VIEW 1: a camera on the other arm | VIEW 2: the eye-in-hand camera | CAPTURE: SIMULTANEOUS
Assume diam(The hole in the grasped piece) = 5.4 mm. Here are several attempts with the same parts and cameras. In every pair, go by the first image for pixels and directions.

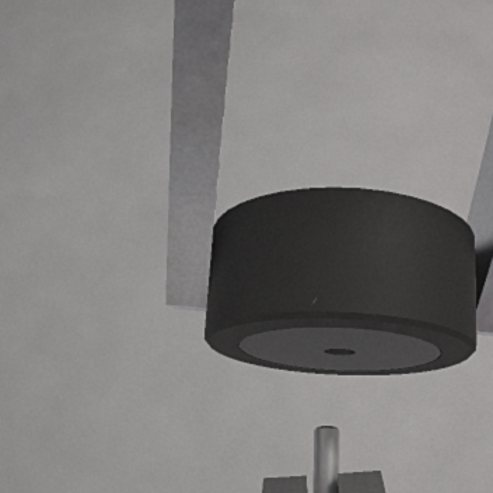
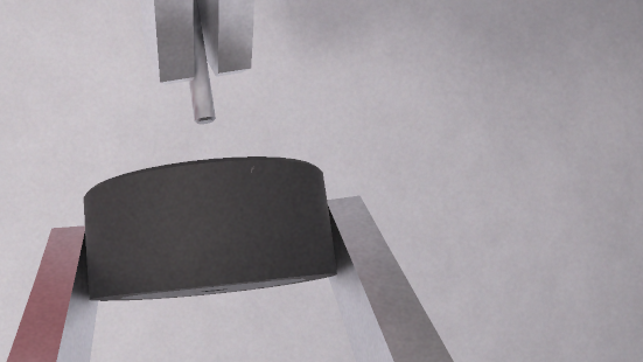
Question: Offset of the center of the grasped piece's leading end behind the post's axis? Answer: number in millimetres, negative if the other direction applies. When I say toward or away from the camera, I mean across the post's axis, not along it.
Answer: 0.0
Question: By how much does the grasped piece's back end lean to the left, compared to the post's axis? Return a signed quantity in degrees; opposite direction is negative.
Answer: -3
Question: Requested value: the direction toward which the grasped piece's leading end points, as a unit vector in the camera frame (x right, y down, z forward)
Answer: [-0.06, 0.97, -0.23]

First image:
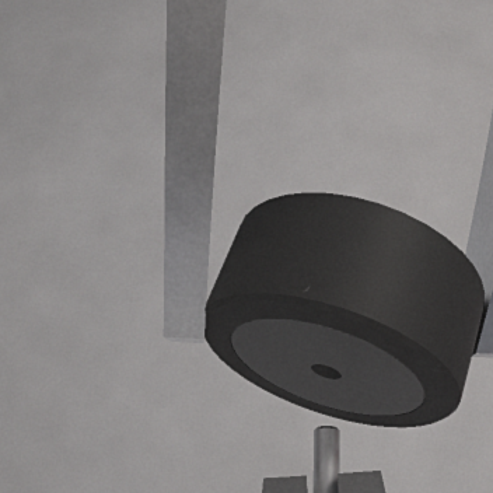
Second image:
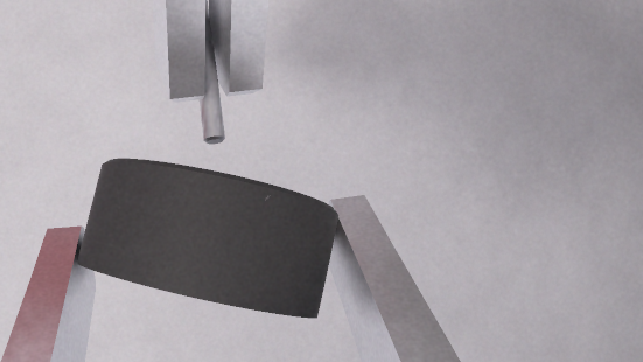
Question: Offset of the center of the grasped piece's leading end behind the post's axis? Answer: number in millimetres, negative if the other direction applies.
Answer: 0.4
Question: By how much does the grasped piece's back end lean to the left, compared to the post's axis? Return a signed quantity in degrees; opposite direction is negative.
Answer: -17
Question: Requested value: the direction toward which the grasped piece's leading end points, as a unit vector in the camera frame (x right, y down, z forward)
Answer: [-0.34, 0.86, -0.38]

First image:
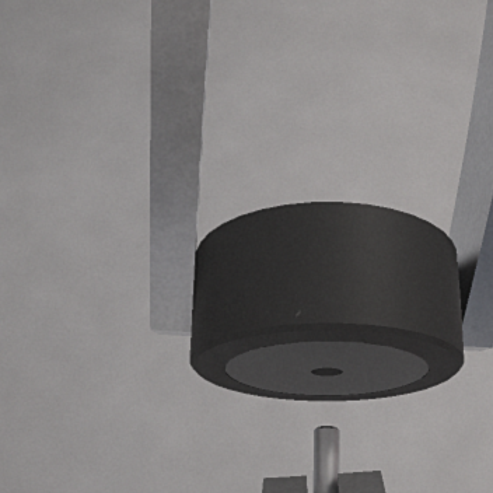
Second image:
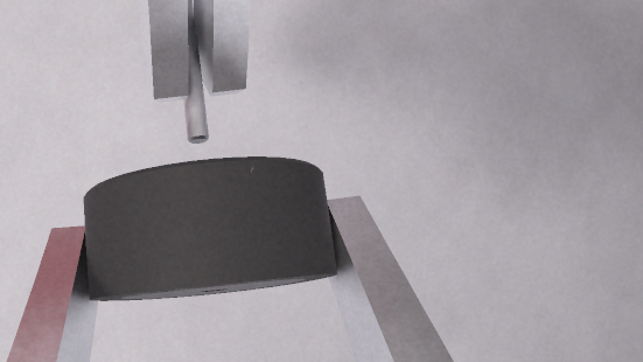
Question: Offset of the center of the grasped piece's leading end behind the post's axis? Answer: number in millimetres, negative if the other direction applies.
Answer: 0.0
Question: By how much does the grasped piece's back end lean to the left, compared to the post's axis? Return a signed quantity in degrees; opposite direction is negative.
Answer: 0
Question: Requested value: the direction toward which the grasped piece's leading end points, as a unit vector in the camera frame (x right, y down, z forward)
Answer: [-0.03, 0.95, -0.31]

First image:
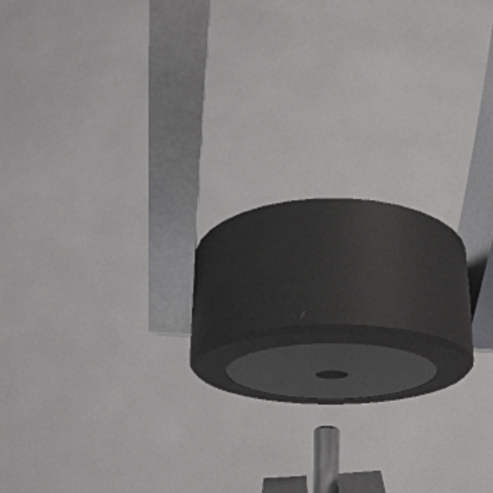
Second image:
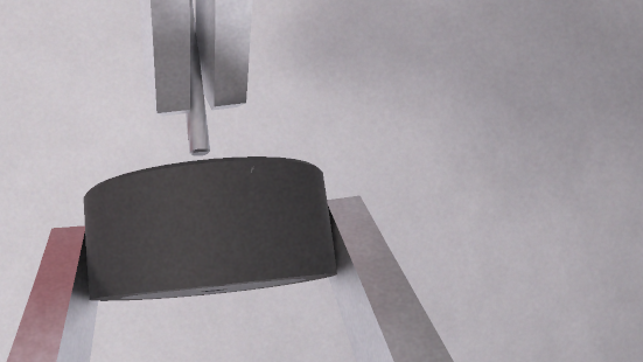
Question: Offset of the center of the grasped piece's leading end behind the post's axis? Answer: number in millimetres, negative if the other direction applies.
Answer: -4.0
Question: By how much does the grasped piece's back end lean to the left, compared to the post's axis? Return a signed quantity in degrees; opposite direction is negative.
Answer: 0
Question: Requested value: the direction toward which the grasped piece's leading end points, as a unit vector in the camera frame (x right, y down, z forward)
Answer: [-0.03, 0.95, -0.31]

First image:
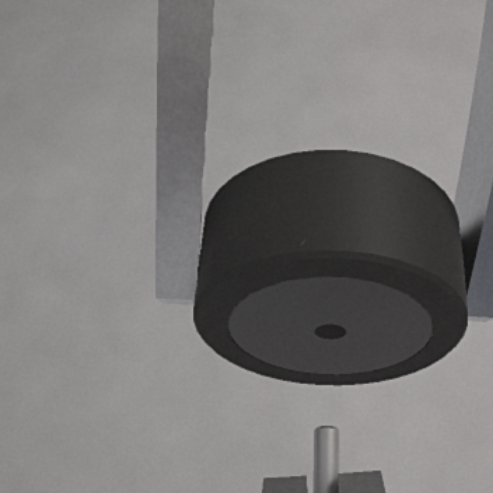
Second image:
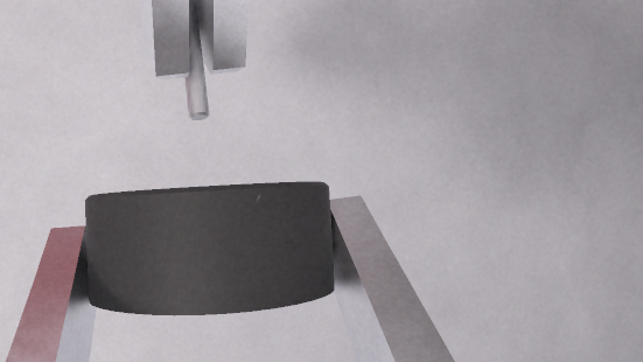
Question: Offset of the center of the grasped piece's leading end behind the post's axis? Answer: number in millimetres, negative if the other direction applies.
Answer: -2.7
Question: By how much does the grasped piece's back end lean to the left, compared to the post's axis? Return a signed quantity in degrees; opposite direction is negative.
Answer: -1
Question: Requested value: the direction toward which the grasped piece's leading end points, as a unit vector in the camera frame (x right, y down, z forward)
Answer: [-0.06, 0.89, -0.46]
